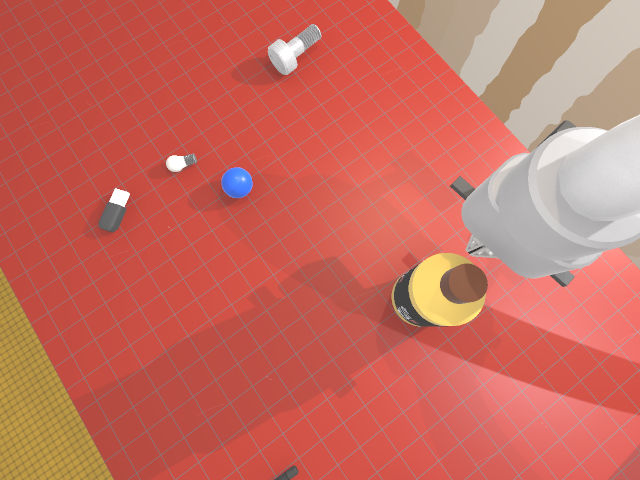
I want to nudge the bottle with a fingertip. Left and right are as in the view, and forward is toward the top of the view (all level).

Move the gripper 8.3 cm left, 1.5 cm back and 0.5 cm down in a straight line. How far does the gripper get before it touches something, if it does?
About 3.0 cm
